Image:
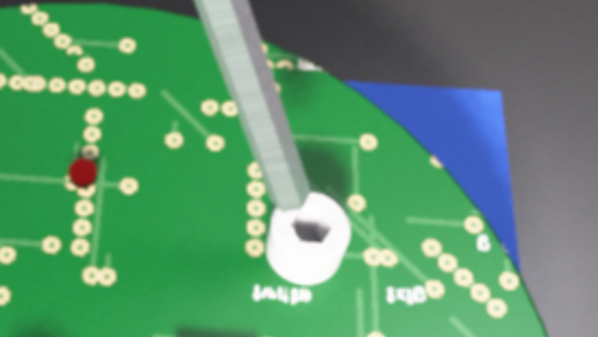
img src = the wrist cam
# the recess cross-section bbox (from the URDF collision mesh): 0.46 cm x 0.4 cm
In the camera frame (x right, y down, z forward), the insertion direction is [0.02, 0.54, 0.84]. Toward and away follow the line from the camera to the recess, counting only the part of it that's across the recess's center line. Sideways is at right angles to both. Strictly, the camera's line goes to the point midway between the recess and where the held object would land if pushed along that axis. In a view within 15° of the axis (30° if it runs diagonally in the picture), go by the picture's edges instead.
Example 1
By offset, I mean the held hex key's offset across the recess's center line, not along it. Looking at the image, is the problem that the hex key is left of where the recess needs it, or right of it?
It's left of it.

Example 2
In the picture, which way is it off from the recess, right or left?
left

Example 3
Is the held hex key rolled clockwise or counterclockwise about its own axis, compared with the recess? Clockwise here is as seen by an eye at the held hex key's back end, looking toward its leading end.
counterclockwise

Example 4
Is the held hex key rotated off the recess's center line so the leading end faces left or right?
right

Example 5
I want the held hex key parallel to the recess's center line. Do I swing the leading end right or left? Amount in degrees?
17.6° left

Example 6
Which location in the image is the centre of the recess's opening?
(311, 225)

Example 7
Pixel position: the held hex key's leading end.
(291, 197)

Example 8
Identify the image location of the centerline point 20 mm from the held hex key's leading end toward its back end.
(252, 88)

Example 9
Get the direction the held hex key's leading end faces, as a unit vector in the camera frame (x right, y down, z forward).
[0.31, 0.59, 0.75]

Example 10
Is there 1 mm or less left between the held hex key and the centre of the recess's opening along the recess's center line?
no

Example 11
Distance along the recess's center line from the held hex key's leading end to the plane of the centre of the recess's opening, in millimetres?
6.7 mm

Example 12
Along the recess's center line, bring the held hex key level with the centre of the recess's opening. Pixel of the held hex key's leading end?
(283, 224)

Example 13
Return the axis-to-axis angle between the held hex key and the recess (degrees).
17.6
